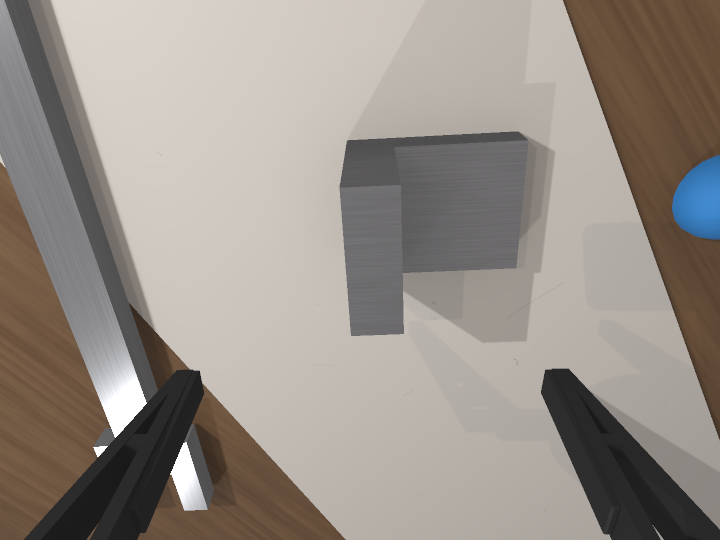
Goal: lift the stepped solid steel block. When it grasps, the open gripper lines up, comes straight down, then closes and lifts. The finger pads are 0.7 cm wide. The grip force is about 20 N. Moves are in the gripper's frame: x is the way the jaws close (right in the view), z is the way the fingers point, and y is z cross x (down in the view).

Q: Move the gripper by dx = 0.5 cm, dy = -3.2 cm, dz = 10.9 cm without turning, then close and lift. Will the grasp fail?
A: Yes.
